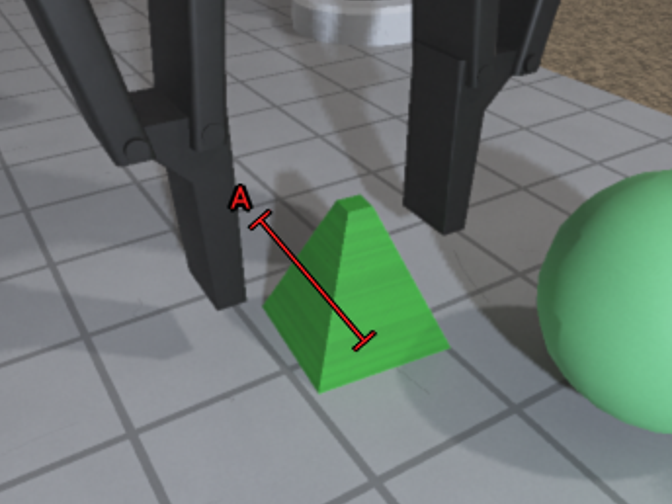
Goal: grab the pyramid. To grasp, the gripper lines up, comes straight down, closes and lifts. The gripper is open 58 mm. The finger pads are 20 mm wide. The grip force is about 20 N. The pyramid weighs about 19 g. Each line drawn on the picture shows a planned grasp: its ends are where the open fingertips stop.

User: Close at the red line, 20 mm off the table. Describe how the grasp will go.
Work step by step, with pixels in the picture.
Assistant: Open fingertips: (259, 219) and (364, 341)
Way in: clear.
The fingers overlap it by 18 mm from their tips.
Width at the pads: 20 mm
Once gripped, the pads press on it about 25° from head-on.
Weight: about 19 g
Center of mass: (353, 292), 6 mm horizontally from the middle of where it's gripped
The pads can hold that.
Answer: It's held firmly, and lifts cleanly.
